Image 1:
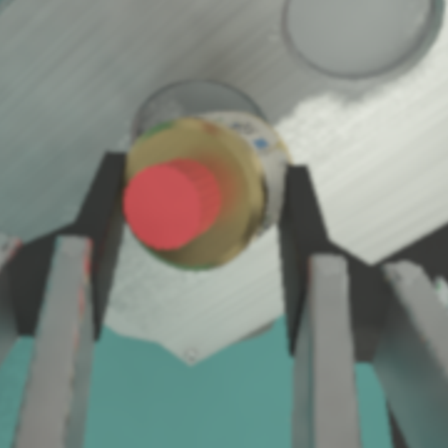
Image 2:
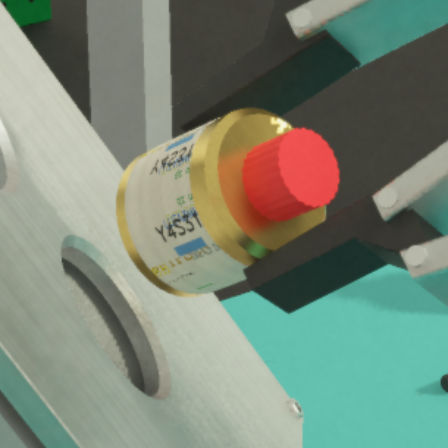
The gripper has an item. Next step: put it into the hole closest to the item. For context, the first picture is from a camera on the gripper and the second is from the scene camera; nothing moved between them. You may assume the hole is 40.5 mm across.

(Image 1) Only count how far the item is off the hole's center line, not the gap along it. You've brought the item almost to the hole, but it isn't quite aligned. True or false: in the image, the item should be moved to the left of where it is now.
True

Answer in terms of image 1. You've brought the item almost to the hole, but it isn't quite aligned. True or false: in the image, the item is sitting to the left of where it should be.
False

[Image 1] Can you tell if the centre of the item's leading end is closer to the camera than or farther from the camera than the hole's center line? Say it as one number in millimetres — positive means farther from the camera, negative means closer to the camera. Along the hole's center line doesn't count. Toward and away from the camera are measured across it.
-5.0

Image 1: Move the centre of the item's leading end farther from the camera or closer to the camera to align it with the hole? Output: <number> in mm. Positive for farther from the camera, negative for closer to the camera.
5.0

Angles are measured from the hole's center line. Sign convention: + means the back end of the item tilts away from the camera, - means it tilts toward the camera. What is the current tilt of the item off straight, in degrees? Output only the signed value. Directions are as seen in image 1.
-27

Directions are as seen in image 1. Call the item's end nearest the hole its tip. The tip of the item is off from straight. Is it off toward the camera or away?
away

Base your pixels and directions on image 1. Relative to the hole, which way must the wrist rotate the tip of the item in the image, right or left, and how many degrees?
Left, 20 degrees

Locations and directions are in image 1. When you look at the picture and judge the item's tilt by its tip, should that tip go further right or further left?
The tip should go further left.
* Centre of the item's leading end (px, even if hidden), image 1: (234, 174)
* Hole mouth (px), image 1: (200, 141)
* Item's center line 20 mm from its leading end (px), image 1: (208, 185)
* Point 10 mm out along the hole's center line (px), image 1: (198, 159)
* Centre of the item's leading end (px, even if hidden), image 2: (171, 225)
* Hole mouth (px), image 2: (117, 317)
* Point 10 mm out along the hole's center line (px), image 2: (152, 295)
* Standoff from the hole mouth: 22.8 mm
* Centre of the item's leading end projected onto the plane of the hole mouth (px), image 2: (91, 274)
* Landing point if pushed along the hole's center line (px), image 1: (234, 129)

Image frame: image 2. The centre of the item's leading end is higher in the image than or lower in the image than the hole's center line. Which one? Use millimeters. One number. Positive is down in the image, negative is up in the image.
-11.6
